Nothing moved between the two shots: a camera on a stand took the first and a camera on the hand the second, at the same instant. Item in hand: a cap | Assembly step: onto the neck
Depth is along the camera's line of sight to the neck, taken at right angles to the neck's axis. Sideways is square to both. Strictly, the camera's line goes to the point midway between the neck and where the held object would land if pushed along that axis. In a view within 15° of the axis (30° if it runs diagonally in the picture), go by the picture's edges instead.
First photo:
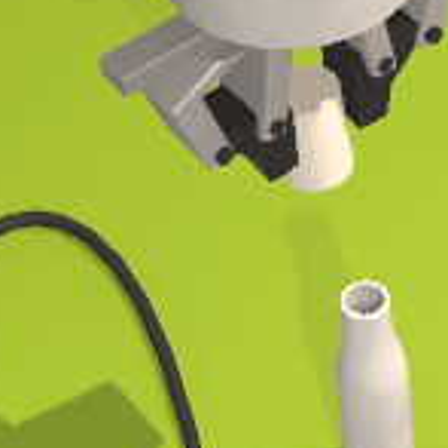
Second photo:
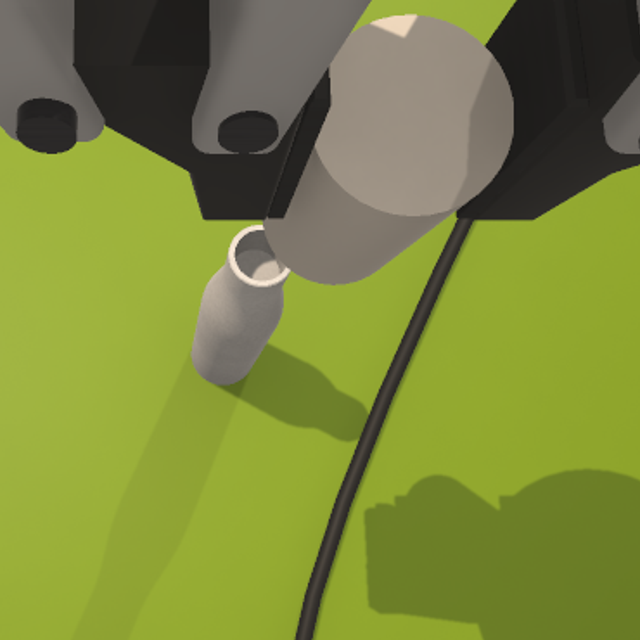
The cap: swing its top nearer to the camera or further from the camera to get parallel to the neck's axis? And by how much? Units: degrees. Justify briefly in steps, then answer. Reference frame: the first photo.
If it were straight, the cap would be seen about 44° from end-on
It's seen about 50° from end-on
Its top leans 50 - 44 = 6° further from the camera, so its leading end points nearer to the camera
Final answer: nearer, 6 degrees
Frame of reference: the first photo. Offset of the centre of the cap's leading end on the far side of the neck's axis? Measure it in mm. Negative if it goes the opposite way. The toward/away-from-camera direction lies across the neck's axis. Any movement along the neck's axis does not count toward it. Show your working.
The first photo: leading end at (317, 167), neck at (364, 299)
The second photo: leading end at (332, 214), neck at (261, 255)
Let g be the gap along the axis, d the offset away from the first photo's camera, and s the offset to the right in the first photo
s ≈ -8.4 mm
In the first photo it looks 33.7 mm out along the axis: 0.66 g + 0.76 d + 0.01 s = 33.7
In the second photo it looks 7.7 mm out along the axis: 0.43 g - 0.89 d + 0.16 s = 7.7
Solving: g = 40.4 mm, d = 9.4 mm
Final answer: 9.4
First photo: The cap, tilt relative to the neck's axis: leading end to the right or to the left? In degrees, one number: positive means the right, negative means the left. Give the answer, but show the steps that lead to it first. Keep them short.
Leading end at (317, 167)
20 mm back along its center line: (305, 104)
If it were straight, that would be at (311, 109)
The difference has a component of 5.8 px to the left
At about 4.09 px/mm, that's 5.8 / 4.09 = 1.4 mm
Its top leans asin(1.4 / 20) = 4° that way, so its leading end points to the right
Final answer: 4
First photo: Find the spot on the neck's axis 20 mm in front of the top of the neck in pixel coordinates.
(359, 247)
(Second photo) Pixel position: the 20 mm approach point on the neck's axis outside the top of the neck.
(281, 204)
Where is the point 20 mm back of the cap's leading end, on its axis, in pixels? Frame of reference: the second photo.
(392, 139)
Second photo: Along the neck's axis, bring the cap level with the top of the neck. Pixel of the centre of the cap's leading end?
(274, 316)
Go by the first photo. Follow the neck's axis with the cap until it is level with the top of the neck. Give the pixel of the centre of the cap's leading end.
(329, 275)
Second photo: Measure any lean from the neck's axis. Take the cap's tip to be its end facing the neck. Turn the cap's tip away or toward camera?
toward
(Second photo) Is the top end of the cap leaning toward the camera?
Yes
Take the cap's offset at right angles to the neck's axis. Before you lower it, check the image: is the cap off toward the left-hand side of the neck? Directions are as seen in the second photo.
No
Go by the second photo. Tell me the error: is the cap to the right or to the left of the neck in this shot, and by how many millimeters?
To the right, 7.3 millimeters
